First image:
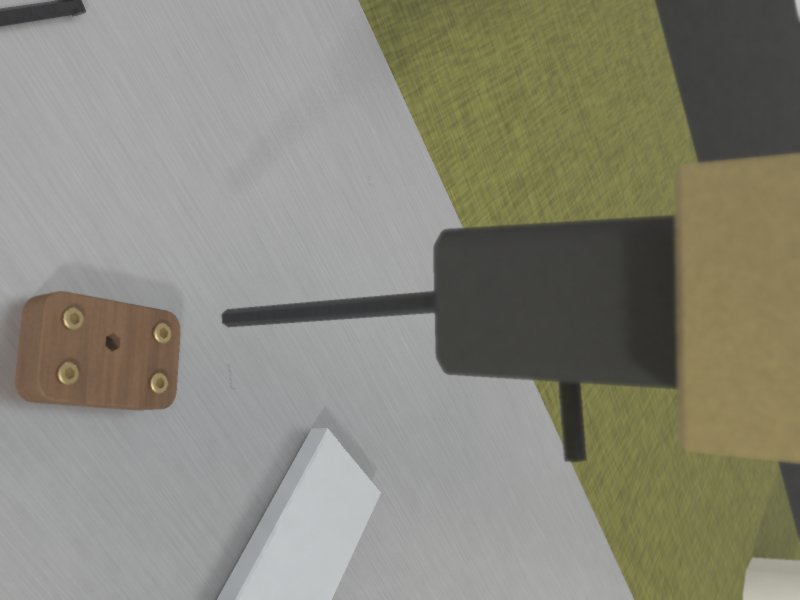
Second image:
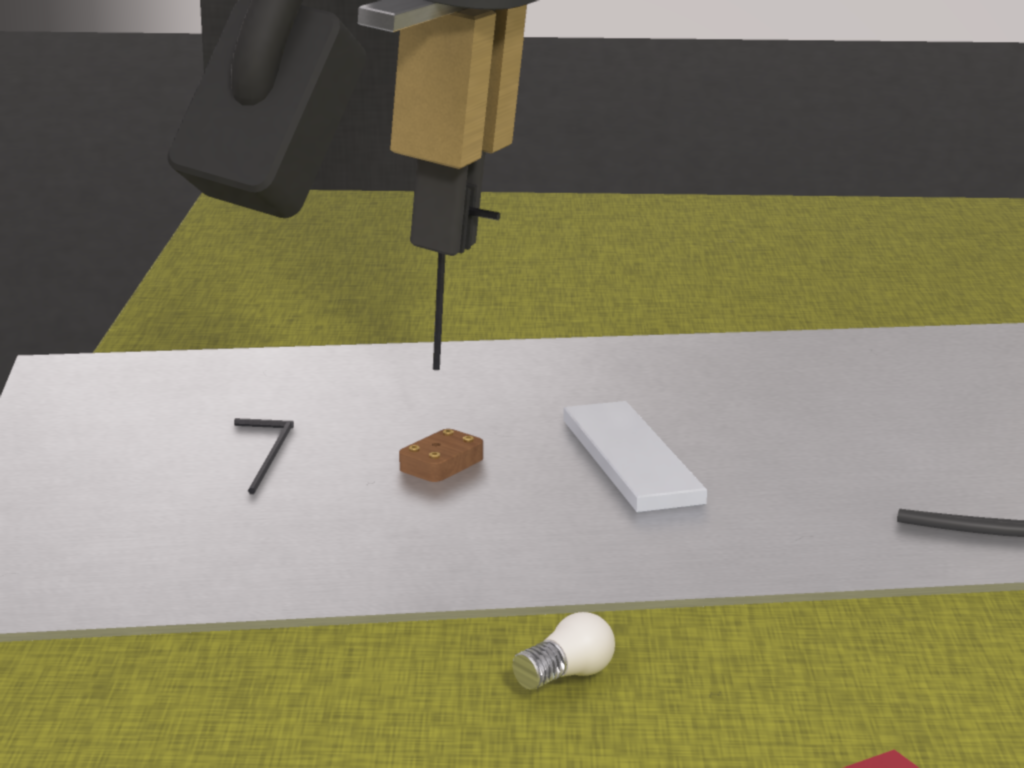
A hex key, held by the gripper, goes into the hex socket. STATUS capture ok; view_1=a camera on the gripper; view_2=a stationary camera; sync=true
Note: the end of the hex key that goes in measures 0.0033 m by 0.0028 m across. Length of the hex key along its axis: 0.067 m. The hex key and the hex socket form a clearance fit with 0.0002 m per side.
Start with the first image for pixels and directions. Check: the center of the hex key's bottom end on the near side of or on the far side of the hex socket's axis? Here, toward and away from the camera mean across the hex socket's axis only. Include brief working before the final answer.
The first image: tip at (226, 318), hex socket at (112, 342)
The second image: tip at (436, 369), hex socket at (436, 444)
Let g be the gap along the axis, d the offset away from the first image's camera, and s the offset downward in the first image
s ≈ -1.5 mm
In the first image it looks 19.7 mm out along the axis: 0.57 g + 0.82 d + 0.01 s = 19.7
In the second image it looks 28.9 mm out along the axis: 0.92 g + 0.36 d - 0.17 s = 28.9
Solving: g = 29.8 mm, d = 3.3 mm
=> Far side
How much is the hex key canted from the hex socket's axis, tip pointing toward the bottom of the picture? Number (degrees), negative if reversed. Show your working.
Tip at (226, 318)
30 mm back along its center line: (358, 307)
If it were straight, that would be at (354, 299)
The difference has a component of 8.5 px toward the bottom of the picture
At about 6.31 px/mm, that's 8.5 / 6.31 = 1.3 mm
Its rear end leans asin(1.3 / 30) = 2° that way, so its tip points toward the top of the picture
=> -2
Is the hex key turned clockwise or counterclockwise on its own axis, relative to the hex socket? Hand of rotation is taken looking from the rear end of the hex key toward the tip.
Counterclockwise
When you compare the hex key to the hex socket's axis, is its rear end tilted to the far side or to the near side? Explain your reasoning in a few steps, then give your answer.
Tip at (226, 318)
30 mm back along its center line: (358, 307)
If it were straight, that would be at (354, 299)
The difference has a component of 3.3 px to the far side
At about 4.04 px/mm, that's 3.3 / 4.04 = 0.8 mm
Its rear end leans asin(0.8 / 30) = 2° that way, so its tip points to the near side
=> Far side
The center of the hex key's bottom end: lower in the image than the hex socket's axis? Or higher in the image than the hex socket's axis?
Higher
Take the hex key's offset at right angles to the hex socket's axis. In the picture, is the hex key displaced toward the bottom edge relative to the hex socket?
No
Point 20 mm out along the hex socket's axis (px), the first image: (177, 333)
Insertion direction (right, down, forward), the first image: [-0.79, 0.11, 0.60]
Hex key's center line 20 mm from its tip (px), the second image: (438, 320)
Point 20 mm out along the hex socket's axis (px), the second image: (436, 396)
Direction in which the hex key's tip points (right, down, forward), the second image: [-0.06, 0.93, 0.36]
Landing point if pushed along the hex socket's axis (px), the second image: (436, 440)
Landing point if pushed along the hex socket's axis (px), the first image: (126, 332)
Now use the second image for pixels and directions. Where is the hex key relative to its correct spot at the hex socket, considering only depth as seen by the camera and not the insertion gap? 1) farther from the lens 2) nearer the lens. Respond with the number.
1
